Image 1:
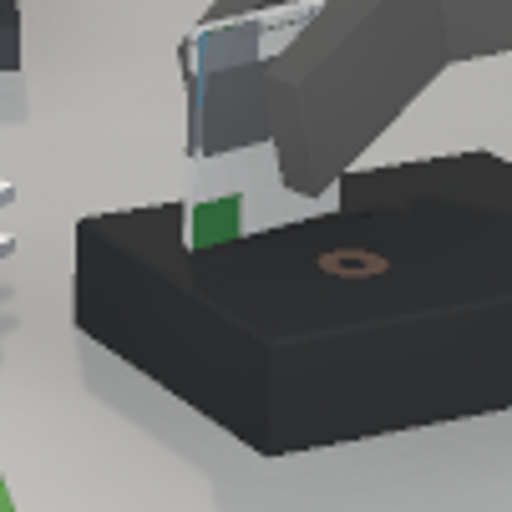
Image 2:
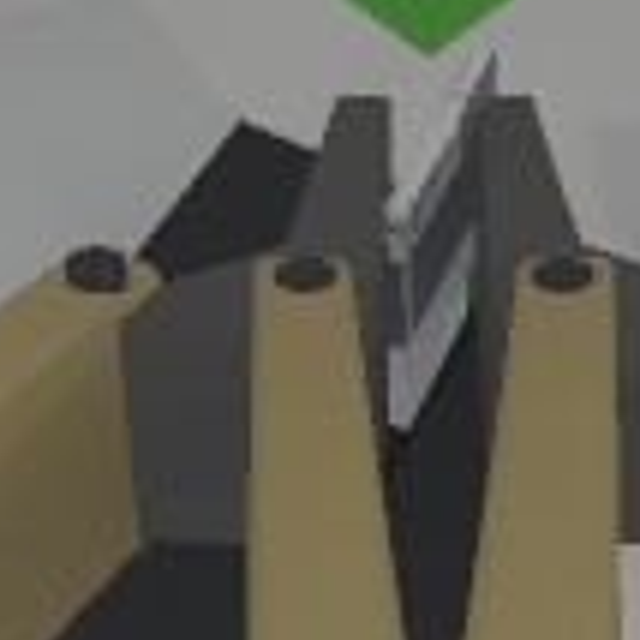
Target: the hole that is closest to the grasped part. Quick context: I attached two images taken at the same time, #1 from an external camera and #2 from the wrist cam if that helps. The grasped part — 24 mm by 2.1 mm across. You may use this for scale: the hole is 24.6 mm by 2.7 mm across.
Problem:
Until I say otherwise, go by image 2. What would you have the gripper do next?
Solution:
Tilt the grasped part's back end 4.9° right and 5.6° toward the camera, pivoting on its leading end. Turn it 3.0° clockwise, as seen from its back end. Move the grasped part 1.0 mm left and 5.3 mm toward the camera. Then push it straight in.
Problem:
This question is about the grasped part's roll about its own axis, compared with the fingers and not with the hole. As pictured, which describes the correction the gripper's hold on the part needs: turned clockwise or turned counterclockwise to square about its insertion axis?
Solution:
It needs to be turned counterclockwise.
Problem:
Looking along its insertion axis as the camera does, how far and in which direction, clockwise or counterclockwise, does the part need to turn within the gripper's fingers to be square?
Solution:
It needs to turn 20.9° counterclockwise in the fingers.
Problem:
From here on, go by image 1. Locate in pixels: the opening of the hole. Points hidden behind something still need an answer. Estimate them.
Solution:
[291, 227]
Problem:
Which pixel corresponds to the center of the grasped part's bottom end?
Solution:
[261, 227]
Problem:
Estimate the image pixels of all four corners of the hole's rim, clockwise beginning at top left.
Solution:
[209, 238], [362, 211], [373, 217], [219, 244]
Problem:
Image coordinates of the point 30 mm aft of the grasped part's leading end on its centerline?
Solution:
[270, 25]
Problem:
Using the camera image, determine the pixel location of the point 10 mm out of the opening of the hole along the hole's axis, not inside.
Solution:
[295, 158]
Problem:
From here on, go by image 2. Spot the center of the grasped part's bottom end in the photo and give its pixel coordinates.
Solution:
[442, 343]
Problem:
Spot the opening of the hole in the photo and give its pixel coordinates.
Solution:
[426, 388]
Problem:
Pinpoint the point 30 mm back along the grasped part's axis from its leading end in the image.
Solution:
[441, 142]
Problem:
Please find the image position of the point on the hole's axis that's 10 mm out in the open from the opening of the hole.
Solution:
[432, 338]
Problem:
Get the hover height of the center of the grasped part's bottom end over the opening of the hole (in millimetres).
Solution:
1.0 mm
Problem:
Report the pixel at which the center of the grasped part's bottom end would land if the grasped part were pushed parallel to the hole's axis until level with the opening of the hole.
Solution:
[441, 348]
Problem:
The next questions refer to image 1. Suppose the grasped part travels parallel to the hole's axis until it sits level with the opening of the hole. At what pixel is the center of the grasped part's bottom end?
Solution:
[261, 235]
